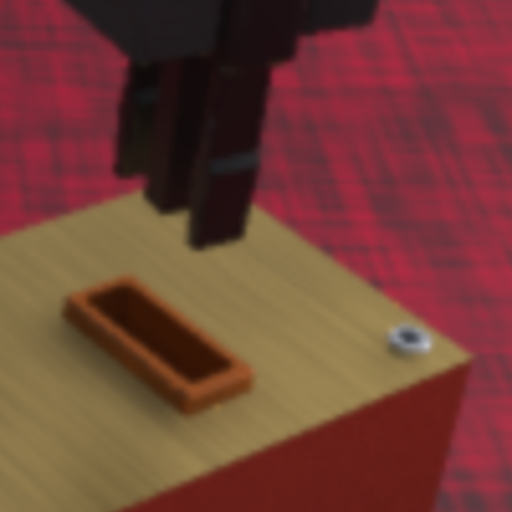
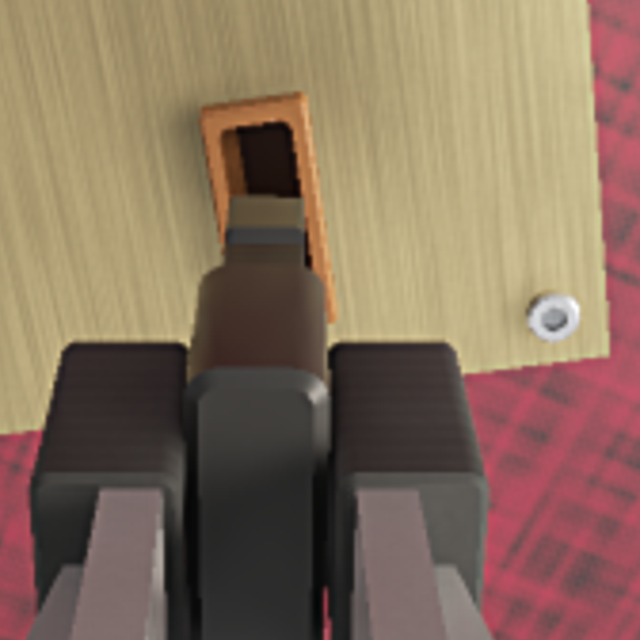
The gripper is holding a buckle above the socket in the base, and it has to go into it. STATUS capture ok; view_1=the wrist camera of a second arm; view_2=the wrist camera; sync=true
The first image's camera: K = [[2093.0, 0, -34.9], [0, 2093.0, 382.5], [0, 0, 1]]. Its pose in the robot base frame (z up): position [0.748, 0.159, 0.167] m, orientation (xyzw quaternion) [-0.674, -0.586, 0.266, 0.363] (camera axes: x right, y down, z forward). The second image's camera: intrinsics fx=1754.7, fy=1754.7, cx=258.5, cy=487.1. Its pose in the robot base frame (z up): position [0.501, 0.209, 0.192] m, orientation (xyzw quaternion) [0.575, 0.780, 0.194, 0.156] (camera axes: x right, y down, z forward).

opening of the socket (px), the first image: (158, 331)
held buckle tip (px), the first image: (177, 205)
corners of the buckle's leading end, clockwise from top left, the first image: (111, 172), (161, 161), (245, 239), (193, 251)
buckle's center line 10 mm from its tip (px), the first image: (188, 126)
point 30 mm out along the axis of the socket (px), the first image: (192, 103)
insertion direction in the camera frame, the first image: [-0.07, 0.80, 0.60]
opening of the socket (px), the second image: (269, 223)
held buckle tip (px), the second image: (266, 291)
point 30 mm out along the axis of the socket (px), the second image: (264, 350)
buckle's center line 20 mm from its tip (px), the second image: (262, 388)
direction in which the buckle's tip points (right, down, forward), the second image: [0.02, -0.48, 0.88]
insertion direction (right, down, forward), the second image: [0.02, -0.48, 0.88]
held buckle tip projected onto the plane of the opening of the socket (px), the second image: (269, 223)
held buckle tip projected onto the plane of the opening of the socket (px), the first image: (158, 332)

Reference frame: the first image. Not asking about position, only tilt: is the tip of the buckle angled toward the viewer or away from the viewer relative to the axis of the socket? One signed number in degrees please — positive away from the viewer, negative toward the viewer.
0

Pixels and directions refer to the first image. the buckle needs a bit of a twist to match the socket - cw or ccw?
ccw

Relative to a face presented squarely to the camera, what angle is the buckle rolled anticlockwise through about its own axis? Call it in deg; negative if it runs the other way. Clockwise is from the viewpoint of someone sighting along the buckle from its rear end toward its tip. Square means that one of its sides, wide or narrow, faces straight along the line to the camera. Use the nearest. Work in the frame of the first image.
36

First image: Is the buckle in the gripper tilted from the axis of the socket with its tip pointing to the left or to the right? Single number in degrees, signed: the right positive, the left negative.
0
